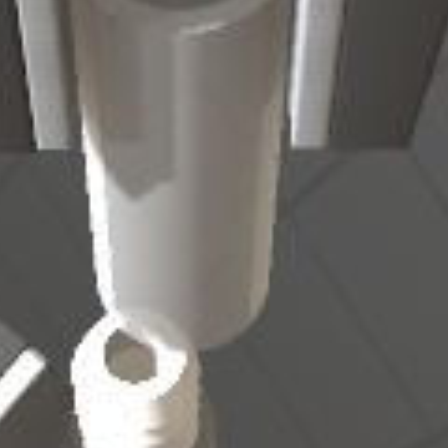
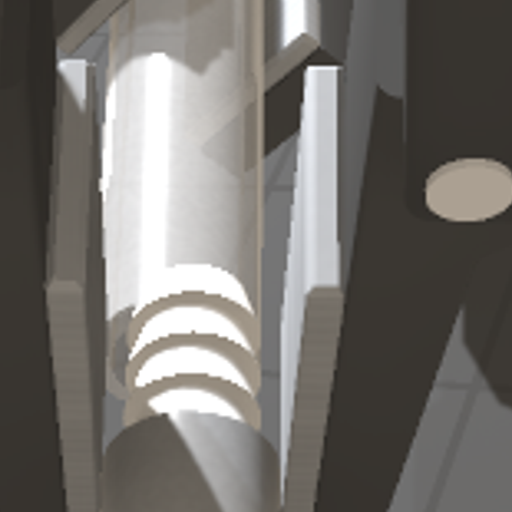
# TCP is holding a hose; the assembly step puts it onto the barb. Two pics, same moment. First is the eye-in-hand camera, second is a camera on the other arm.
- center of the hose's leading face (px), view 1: (182, 274)
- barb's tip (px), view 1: (134, 353)
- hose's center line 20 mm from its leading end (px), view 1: (182, 161)
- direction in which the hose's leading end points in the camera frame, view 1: [0.02, 0.37, 0.93]
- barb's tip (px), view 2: (195, 301)
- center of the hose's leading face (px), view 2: (176, 360)
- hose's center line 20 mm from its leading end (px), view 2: (181, 185)
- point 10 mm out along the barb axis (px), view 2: (197, 209)
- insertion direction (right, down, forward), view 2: [-0.03, 0.85, -0.52]
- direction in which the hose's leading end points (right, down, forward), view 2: [-0.03, 0.85, -0.52]
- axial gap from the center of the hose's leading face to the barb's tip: 1 mm
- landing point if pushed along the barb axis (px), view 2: (175, 366)
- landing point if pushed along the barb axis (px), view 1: (182, 278)
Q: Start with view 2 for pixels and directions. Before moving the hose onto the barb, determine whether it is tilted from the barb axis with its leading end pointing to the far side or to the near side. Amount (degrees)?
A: 0°
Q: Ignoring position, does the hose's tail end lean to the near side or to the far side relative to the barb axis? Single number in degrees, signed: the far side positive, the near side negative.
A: 0
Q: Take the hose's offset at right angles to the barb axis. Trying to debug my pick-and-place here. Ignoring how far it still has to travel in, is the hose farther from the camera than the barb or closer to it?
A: Farther
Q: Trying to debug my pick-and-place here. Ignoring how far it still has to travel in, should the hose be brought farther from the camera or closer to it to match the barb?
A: Closer
